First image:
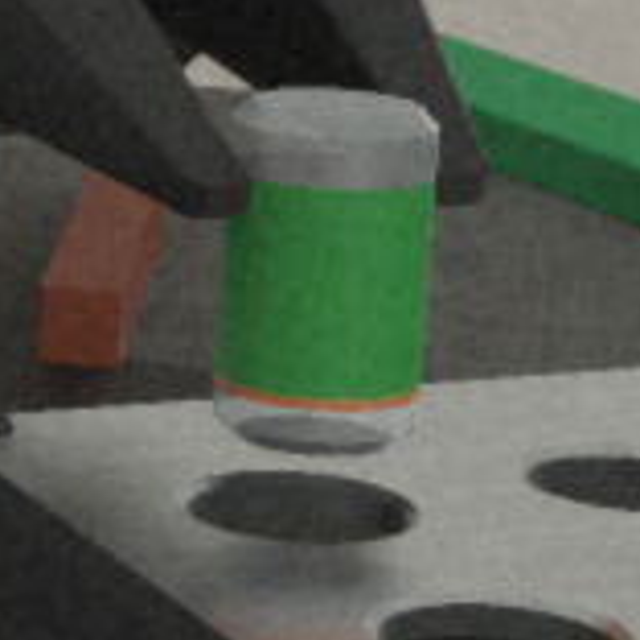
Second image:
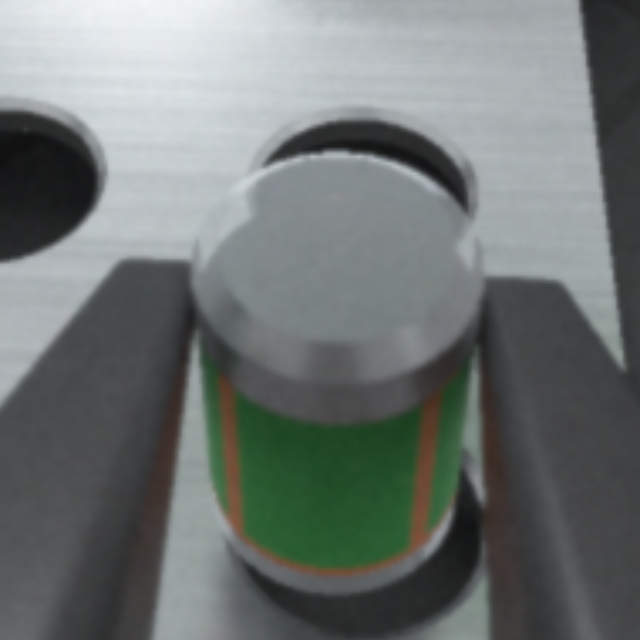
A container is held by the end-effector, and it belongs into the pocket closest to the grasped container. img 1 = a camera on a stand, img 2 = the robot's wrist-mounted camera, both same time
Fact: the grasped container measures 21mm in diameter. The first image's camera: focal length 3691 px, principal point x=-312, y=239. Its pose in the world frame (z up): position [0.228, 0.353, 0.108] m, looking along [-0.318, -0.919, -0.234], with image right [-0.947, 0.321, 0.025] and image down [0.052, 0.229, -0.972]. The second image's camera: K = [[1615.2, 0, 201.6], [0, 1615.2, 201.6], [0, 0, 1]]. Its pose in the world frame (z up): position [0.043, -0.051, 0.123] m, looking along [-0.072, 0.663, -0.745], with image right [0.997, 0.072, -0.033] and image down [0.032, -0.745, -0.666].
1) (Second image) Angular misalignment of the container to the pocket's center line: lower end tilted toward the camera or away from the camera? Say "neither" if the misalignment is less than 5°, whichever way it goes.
neither
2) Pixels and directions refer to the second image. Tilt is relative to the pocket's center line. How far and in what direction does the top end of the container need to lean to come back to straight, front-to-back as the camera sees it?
1.6° away from the camera
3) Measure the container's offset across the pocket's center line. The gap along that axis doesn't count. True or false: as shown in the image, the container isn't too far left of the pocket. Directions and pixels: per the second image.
False
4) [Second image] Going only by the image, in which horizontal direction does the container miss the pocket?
Leftward
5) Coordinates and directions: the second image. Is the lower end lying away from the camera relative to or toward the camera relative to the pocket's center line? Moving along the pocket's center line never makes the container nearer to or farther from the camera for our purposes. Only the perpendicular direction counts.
toward
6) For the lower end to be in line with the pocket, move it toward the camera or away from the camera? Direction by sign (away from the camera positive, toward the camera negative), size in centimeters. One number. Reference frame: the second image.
0.2
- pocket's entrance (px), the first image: x=297, y=505
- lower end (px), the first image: x=313, y=435
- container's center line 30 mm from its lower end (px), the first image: x=332, y=150
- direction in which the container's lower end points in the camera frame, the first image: [-0.03, 0.98, 0.20]
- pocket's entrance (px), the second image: x=358, y=513
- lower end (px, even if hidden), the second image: x=332, y=494
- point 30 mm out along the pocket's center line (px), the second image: x=373, y=311
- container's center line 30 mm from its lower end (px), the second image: x=336, y=287
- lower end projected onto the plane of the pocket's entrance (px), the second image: x=330, y=534
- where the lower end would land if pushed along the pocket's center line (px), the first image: x=309, y=497
